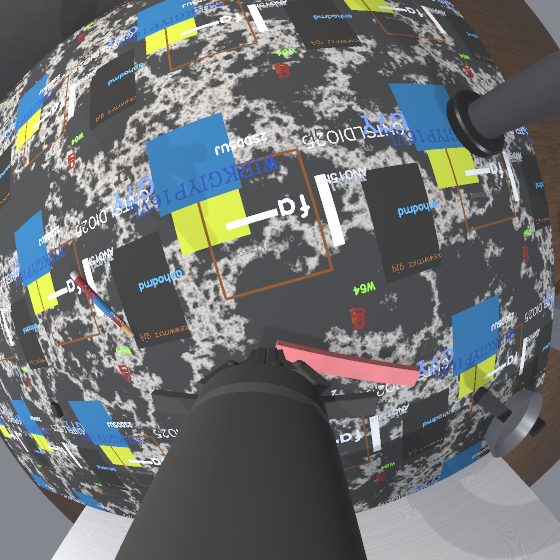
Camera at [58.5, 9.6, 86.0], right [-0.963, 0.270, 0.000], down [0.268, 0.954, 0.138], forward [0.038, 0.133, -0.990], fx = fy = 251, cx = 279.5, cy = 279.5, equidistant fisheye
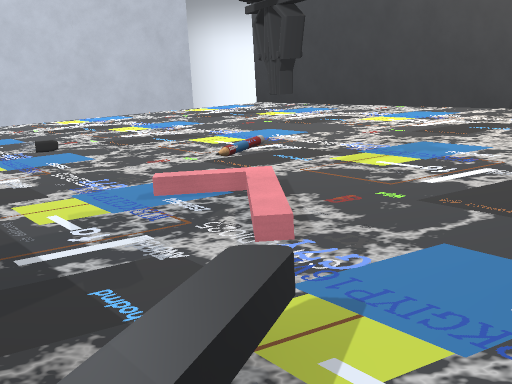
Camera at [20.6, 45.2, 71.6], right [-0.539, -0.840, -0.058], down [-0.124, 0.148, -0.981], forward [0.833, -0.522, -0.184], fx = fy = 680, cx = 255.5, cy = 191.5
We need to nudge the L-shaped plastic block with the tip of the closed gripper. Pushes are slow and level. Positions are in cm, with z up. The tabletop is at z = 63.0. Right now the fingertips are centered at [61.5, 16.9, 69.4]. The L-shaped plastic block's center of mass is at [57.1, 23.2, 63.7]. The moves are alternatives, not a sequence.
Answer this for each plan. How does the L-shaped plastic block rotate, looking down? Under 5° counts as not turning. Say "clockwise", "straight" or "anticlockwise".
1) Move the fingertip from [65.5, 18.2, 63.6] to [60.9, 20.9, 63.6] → straight
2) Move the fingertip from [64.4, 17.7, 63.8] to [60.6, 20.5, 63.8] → straight
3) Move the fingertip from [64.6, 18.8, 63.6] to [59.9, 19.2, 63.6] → clockwise
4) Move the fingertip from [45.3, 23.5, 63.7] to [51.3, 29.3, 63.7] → clockwise
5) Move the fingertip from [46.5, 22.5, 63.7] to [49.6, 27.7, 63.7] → clockwise
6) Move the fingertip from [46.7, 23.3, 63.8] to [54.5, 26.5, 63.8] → clockwise
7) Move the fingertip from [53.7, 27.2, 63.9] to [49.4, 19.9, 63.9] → anticlockwise
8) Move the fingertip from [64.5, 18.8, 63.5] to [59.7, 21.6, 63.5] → straight
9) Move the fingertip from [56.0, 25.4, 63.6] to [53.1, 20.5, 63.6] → anticlockwise
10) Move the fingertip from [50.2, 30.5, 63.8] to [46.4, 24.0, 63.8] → anticlockwise
